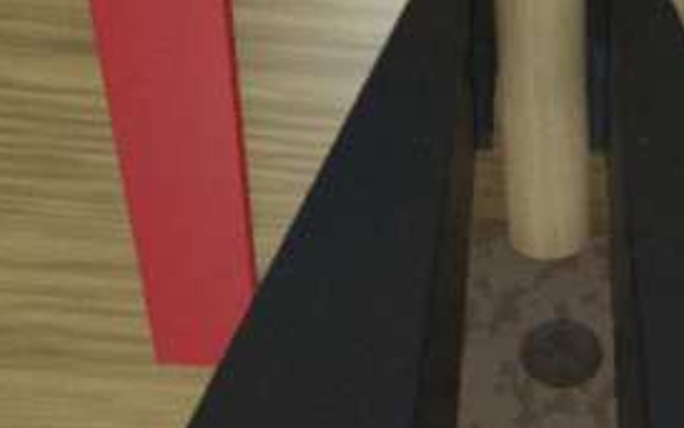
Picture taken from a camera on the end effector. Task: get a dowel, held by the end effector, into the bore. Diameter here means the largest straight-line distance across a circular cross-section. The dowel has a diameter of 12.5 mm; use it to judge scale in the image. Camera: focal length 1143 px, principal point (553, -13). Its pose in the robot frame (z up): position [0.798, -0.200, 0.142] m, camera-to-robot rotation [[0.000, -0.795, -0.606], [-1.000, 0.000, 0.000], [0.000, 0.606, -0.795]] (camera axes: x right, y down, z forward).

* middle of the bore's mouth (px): (561, 349)
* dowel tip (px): (549, 234)
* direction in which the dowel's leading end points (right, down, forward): [0.03, 0.87, 0.49]
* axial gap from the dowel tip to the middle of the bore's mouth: 21 mm
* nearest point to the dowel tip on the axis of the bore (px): (562, 262)
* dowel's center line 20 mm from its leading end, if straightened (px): (548, 140)
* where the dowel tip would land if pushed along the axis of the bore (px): (549, 321)

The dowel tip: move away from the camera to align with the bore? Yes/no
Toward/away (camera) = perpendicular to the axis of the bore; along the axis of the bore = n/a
no

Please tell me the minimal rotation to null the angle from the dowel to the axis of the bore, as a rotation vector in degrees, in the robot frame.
[0, -8, -2]

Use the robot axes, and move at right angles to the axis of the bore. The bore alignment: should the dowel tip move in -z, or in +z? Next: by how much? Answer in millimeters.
5 mm +z

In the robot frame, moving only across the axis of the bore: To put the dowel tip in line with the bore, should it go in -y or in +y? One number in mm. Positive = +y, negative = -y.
-2

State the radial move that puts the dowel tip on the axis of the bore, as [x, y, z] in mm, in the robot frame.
[0.0, -2.0, 5.3]

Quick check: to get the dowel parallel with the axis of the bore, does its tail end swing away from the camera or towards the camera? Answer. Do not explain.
towards

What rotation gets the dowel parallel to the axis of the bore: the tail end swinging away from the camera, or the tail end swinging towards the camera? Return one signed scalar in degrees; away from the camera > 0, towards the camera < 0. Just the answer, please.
-8

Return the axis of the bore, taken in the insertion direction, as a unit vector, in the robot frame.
[-1.00, 0.00, 0.00]

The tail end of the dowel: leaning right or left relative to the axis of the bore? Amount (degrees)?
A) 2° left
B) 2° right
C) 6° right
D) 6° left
A

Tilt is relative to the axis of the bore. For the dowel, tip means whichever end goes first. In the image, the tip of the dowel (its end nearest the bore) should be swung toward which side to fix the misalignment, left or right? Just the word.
left
